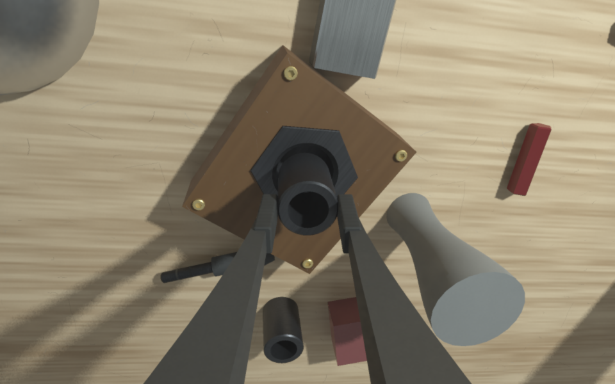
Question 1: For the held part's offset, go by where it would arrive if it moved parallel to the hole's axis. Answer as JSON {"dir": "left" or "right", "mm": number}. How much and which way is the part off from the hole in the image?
{"dir": "left", "mm": 1.0}
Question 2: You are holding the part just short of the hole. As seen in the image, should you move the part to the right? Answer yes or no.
Yes
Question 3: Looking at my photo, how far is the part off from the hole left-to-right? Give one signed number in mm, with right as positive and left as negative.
-1.0 mm
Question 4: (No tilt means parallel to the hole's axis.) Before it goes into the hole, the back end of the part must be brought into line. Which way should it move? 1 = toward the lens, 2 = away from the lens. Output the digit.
2
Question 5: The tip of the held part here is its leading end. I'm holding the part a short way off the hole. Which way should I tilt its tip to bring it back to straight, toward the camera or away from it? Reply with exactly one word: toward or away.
toward
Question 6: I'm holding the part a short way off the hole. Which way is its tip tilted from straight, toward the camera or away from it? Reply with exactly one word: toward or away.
away
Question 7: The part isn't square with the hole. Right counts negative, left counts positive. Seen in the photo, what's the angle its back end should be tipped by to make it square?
-3°
